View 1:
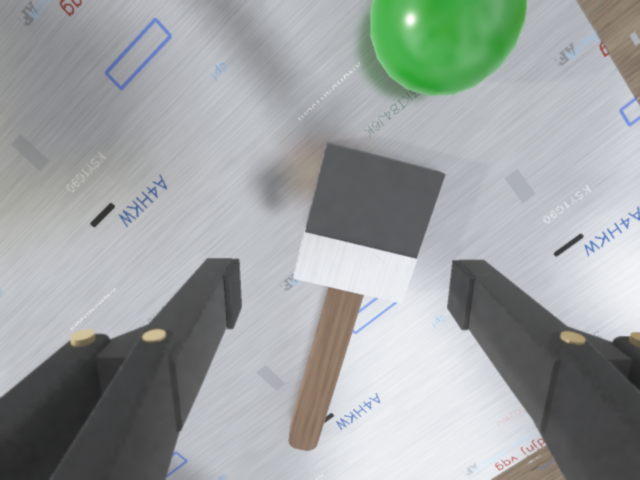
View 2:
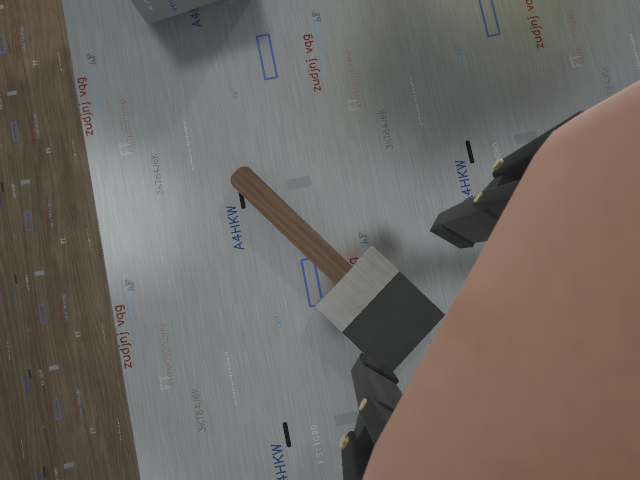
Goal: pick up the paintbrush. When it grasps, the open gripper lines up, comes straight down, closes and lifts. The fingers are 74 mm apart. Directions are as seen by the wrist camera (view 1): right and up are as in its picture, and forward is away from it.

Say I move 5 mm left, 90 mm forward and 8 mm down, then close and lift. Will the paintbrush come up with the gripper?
No.

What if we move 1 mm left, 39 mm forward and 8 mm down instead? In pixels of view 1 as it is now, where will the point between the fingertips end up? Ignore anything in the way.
(336, 293)

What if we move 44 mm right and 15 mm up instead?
(469, 241)

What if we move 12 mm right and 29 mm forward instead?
(370, 276)

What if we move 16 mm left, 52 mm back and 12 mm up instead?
(289, 255)

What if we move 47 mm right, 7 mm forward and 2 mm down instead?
(471, 286)

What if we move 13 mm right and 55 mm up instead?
(383, 129)

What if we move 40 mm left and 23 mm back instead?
(215, 292)
